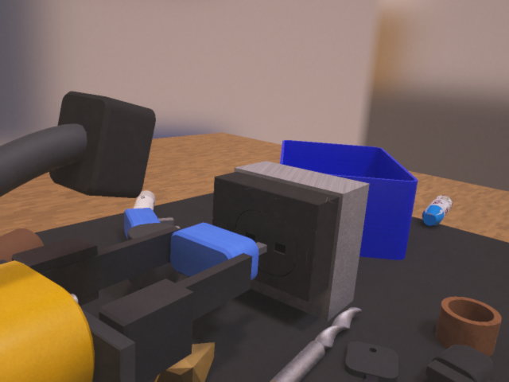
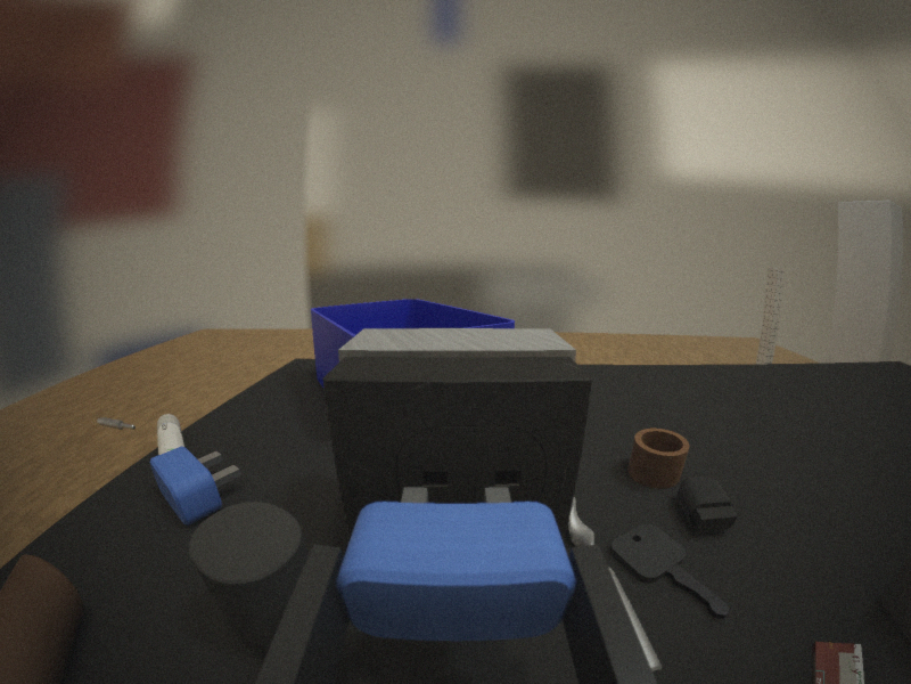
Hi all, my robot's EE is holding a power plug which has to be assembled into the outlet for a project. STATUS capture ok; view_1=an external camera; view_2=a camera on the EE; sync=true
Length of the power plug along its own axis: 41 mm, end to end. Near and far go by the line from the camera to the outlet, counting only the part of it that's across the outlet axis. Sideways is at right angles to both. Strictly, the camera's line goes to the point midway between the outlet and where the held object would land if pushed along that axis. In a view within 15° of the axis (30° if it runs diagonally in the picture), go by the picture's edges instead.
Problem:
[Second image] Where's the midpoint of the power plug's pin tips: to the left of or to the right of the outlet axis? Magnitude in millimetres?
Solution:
4.6 mm left

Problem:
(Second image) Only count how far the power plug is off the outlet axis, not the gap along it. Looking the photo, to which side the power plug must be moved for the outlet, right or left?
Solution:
Right

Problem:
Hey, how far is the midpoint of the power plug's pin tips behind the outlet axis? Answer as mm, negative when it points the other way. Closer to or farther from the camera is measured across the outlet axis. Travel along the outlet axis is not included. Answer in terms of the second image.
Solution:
-2.8

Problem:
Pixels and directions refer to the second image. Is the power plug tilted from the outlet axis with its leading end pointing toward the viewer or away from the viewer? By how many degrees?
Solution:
0.0°

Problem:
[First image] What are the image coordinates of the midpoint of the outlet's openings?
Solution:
(264, 243)

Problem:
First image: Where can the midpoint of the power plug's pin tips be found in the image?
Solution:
(247, 241)

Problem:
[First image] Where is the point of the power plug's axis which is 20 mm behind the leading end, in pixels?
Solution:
(225, 250)

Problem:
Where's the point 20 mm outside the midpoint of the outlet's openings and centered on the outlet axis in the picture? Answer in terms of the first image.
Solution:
(243, 252)

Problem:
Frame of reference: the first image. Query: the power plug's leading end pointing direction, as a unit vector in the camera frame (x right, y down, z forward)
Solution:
[0.61, -0.17, 0.78]

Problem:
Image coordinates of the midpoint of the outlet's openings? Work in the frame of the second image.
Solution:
(471, 479)

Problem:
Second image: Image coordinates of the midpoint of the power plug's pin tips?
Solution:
(456, 492)

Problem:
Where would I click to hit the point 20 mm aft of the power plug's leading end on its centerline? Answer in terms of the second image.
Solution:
(456, 543)

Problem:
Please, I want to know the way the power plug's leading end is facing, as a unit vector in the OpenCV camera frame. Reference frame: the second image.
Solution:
[0.00, -0.24, 0.97]

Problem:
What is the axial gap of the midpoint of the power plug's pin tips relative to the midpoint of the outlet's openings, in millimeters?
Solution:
10.2

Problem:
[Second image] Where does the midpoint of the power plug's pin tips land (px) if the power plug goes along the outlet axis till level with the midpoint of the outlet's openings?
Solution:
(456, 472)

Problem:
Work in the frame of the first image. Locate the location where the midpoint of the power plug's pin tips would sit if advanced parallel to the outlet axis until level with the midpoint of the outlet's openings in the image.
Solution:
(258, 236)
